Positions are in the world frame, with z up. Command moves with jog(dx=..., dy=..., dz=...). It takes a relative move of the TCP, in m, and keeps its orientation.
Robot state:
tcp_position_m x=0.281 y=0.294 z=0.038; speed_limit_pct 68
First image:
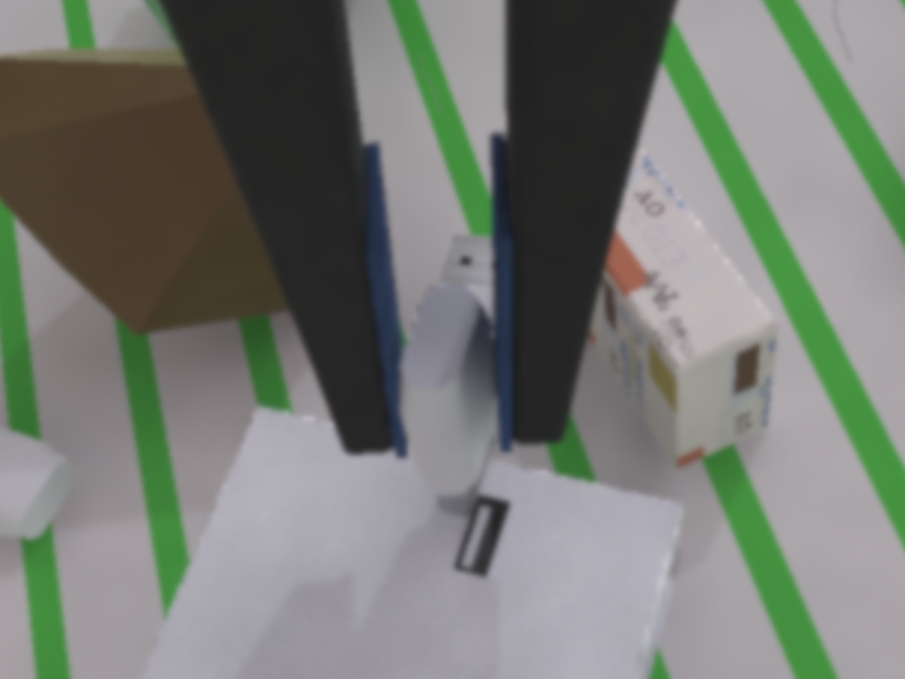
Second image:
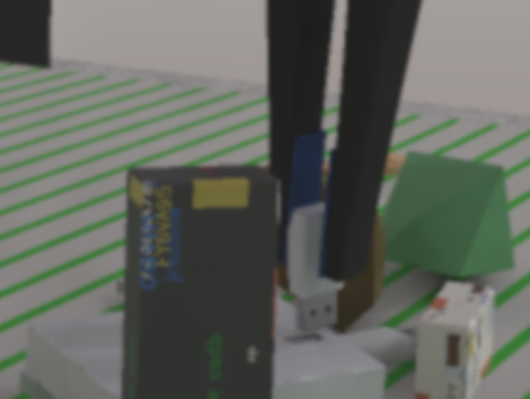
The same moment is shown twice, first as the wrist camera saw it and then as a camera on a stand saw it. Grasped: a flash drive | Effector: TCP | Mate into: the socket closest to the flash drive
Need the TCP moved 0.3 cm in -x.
jog(dx=-0.003, dy=0.000, dz=0.000)
